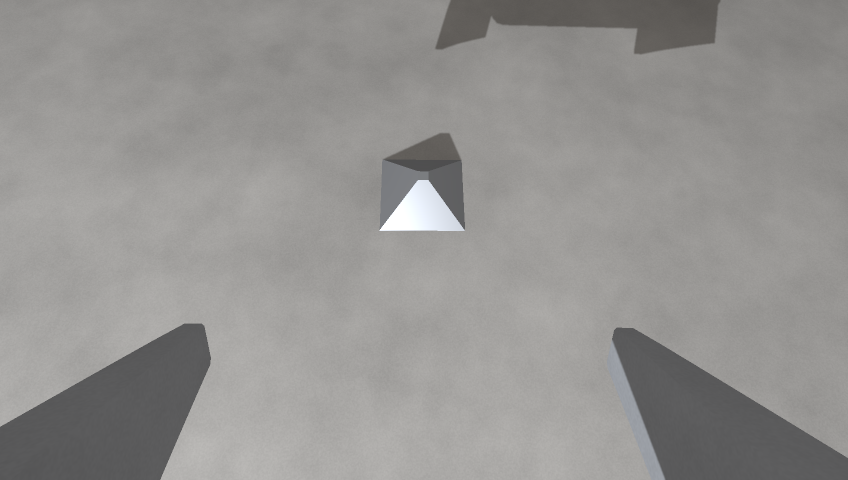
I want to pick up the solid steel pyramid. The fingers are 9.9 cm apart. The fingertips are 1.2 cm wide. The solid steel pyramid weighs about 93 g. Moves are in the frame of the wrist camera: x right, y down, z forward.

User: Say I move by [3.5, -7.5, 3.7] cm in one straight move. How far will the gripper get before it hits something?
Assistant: All the way

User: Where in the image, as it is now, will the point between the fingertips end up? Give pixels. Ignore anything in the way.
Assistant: [520, 88]

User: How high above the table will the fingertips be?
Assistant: 9.5 cm

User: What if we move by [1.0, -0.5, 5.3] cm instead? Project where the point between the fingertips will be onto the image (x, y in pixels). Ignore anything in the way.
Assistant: [443, 297]

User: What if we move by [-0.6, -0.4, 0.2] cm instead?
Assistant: [386, 327]
